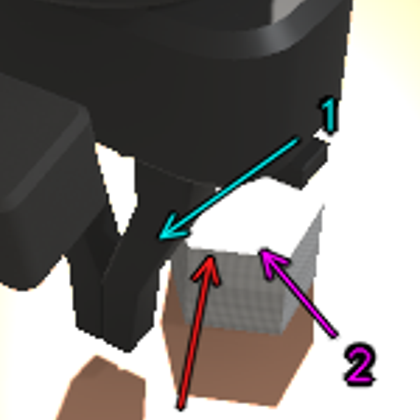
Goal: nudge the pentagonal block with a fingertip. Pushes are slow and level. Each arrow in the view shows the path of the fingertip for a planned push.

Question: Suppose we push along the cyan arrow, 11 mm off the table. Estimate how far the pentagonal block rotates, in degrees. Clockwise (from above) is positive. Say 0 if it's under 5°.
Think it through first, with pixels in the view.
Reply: The push goes from (296, 140) to (161, 236).
In the view, it goes mostly left.
The center of mass is at (242, 247). Projected to the push's height, it's at (241, 254).
The push's line passes above the center of mass.
Pushing left, above the center of mass, turns it counterclockwise.
Answer: -55
